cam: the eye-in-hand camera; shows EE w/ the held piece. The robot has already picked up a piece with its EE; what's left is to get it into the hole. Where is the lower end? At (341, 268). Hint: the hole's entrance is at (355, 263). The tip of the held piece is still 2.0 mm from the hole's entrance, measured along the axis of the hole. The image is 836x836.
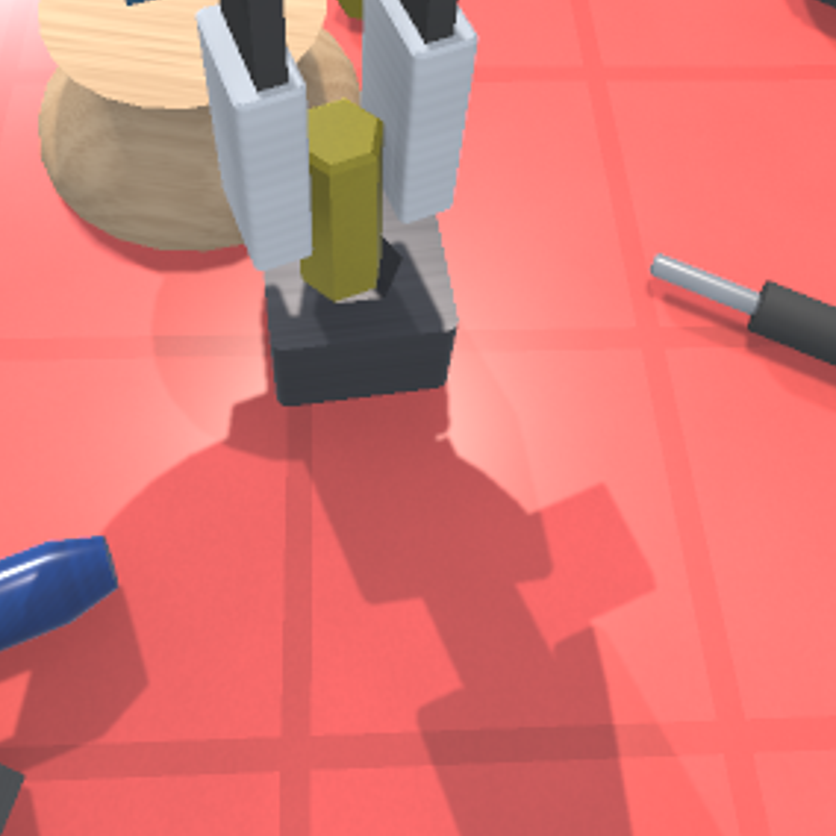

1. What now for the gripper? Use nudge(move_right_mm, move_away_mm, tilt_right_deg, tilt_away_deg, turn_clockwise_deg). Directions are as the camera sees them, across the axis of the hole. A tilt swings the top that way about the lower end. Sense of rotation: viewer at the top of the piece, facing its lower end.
nudge(1.9, 2.0, 1, -2, 14)
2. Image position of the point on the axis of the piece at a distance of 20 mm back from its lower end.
(339, 186)
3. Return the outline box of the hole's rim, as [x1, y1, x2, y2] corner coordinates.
[309, 226, 400, 302]
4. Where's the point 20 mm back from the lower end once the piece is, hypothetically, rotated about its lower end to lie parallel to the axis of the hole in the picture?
(342, 190)
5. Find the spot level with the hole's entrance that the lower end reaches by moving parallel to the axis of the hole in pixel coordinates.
(341, 275)
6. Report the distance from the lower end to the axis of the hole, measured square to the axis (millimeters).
3
